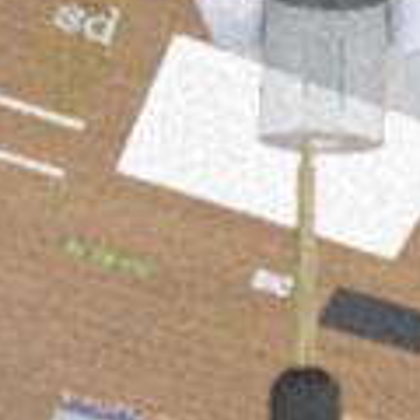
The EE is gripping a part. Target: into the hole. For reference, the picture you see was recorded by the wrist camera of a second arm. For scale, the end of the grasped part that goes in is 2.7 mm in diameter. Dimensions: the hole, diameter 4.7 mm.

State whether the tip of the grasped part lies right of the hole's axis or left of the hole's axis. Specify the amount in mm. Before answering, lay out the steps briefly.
Tip at (307, 140), hole at (320, 143)
Gap along the axis ≈ 0.2 mm
Pushed straight in, it lands at (307, 139)
Its miss has a component of 14.0 px left
Scale that way ≈ 7.81 px/mm
Offset = 14.0 / 7.81 = 1.8 mm
Answer: Left, 1.8 mm
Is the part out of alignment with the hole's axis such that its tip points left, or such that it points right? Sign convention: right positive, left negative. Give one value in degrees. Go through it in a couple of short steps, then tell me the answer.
Tip at (307, 140)
30 mm back along its center line: (304, 383)
If it were straight, that would be at (296, 384)
The difference has a component of 8.6 px right
At about 8.34 px/mm, that's 8.6 / 8.34 = 1.0 mm
Its tail end leans asin(1.0 / 30) = 2° that way, so its tip points left
Answer: -2
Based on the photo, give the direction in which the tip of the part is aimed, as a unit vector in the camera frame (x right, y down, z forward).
[0.00, -0.95, 0.31]
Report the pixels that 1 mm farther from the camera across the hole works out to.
1.5
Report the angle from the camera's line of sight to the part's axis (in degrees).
74°
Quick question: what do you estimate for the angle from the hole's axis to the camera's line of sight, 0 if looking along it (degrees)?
79°
